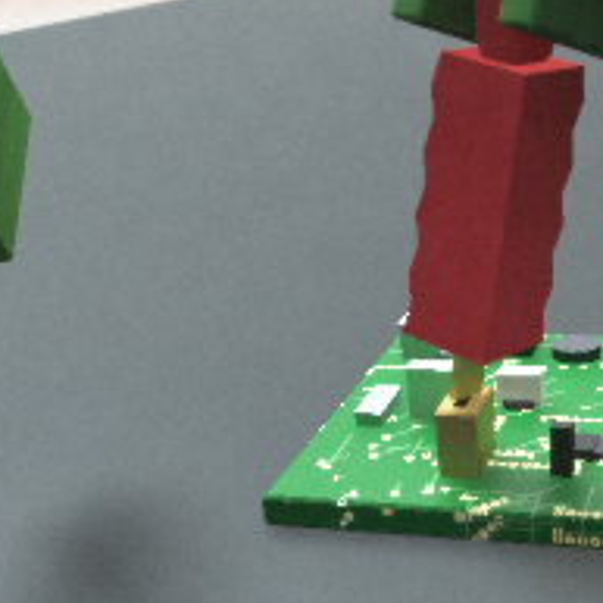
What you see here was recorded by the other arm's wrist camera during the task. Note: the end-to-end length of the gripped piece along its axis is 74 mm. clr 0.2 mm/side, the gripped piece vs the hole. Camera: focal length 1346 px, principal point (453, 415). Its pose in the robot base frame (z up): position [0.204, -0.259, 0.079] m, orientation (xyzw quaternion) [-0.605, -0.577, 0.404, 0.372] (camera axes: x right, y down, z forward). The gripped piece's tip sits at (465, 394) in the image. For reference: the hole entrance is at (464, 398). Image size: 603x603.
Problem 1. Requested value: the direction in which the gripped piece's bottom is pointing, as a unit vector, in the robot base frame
[-0.04, -0.18, -0.98]
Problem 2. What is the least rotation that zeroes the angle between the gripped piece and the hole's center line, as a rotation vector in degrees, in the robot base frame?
[11, -3, 0]
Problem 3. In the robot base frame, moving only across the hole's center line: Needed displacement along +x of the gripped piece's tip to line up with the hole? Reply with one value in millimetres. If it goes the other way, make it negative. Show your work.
Move right ≈ -0.1 mm, along [-0.01, 1.00, 0.00]
Move farther from the camera ≈ 0.1 mm, along [-1.00, -0.01, 0.00]
x: -0.1 × -0.01 + 0.1 × -1.0 = -0.1 mm
So: -0.1
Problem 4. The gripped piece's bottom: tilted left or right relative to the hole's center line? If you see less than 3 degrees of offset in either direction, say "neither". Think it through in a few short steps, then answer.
Bottom at (465, 394)
30 mm back along its center line: (498, 163)
If it were straight, that would be at (450, 159)
The difference has a component of 46.8 px right
At about 8.54 px/mm, that's 46.8 / 8.54 = 5.5 mm
Its top leans asin(5.5 / 30) = 11° that way, so its bottom points left
So: Left
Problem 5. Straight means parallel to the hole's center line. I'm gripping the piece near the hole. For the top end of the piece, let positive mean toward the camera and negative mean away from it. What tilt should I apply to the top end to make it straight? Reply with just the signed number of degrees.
-3
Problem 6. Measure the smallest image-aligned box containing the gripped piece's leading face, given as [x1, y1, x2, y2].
[447, 387, 482, 402]
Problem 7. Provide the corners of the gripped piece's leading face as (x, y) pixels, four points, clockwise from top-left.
(447, 398), (473, 387), (482, 391), (456, 402)
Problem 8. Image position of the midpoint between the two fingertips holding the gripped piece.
(526, 43)
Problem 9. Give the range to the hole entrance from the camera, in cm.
17.0 cm
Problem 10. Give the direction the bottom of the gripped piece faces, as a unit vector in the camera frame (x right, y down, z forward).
[-0.13, 0.89, 0.43]
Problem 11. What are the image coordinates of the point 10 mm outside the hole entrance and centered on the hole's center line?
(459, 323)
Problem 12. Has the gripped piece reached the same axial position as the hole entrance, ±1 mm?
Yes
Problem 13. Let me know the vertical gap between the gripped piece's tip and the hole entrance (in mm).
0.5
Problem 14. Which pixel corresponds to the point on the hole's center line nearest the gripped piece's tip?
(464, 394)
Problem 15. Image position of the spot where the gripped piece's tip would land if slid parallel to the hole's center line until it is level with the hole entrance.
(465, 398)
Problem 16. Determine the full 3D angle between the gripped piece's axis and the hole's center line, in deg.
11
